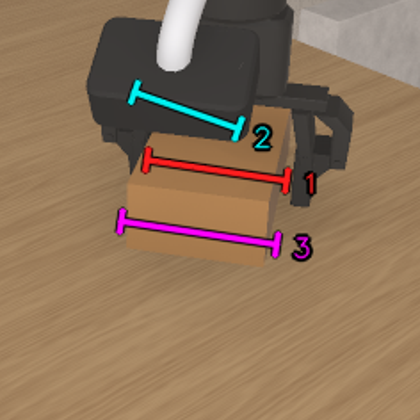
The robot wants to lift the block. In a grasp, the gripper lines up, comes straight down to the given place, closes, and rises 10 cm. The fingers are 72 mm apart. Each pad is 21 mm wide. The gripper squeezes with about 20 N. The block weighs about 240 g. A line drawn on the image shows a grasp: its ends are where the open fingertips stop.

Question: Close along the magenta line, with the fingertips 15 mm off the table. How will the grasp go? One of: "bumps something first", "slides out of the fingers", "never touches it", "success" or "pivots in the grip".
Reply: success
